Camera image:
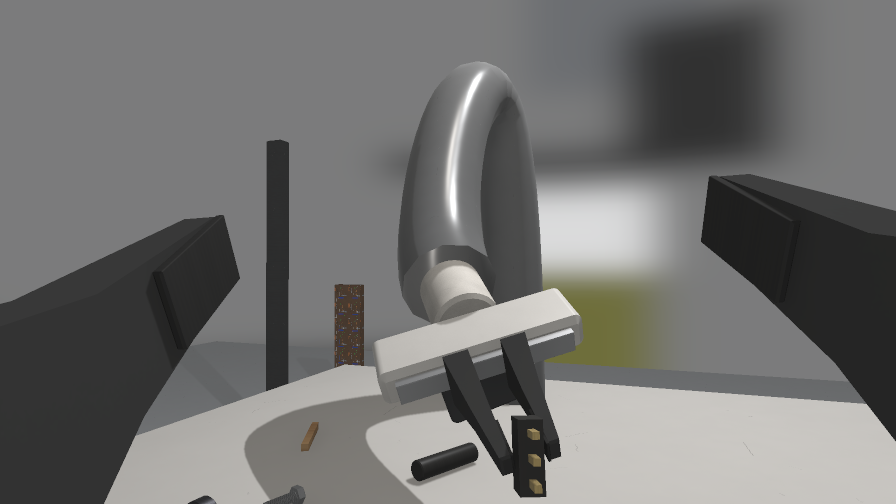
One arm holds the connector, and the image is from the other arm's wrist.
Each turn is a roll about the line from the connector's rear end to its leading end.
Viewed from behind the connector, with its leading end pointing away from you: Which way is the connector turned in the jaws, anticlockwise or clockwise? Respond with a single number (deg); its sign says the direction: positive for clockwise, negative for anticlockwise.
-16
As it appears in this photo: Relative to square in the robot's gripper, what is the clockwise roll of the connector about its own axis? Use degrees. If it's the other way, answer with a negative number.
16
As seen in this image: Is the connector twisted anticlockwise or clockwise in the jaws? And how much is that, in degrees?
clockwise, 16 degrees
